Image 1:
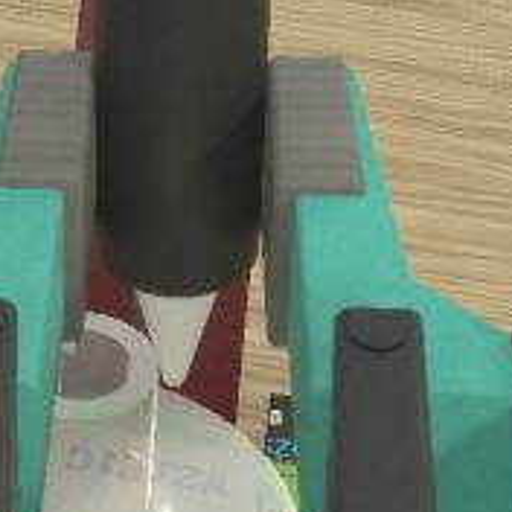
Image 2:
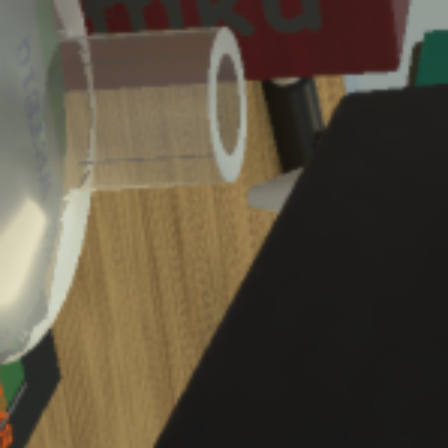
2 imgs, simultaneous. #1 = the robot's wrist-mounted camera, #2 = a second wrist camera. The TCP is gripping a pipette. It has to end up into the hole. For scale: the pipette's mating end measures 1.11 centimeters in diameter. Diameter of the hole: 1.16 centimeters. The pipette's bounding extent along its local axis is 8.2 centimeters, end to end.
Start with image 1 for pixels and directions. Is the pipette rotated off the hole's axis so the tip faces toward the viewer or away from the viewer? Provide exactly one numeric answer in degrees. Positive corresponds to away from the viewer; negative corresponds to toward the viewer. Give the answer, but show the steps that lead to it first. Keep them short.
If it were straight, the pipette would be seen about 49° from end-on
It's seen about 49° from end-on
Its tail end leans 49 - 49 = 0°
Final answer: 0
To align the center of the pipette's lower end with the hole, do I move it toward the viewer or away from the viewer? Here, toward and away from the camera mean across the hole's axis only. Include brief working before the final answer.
Image 1: tip at (174, 379), hole at (80, 364)
Image 2: tip at (250, 196), hole at (228, 104)
Let g be the gap along the axis, d the offset away from image 1's camera, and s the offset to the right in image 1
s ≈ 10.5 mm
In image 1 it looks -1.3 mm out along the axis: 0.76 g + 0.65 d - 0.02 s = -1.3
In image 2 it looks 2.0 mm out along the axis: 0.97 g + 0.2 d + 0.12 s = 2.0
Solving: g = 1.5 mm, d = -3.4 mm
Final answer: Away
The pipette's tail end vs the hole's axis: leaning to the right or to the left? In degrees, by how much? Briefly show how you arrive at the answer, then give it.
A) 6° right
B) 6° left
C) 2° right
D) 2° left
Tip at (174, 379)
30 mm back along its center line: (179, 148)
If it were straight, that would be at (191, 148)
The difference has a component of 11.4 px to the left
At about 9.78 px/mm, that's 11.4 / 9.78 = 1.2 mm
Its tail end leans asin(1.2 / 30) = 2° that way, so its tip points to the right
Final answer: D
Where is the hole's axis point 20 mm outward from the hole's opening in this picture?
(86, 216)
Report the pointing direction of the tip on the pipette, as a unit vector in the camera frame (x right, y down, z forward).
[-0.02, 0.91, 0.41]
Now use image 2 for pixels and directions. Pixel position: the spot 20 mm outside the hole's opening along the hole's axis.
(403, 93)
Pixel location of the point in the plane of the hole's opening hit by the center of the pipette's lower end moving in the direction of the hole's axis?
(237, 197)
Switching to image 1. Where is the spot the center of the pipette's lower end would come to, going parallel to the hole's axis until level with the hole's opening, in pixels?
(173, 389)
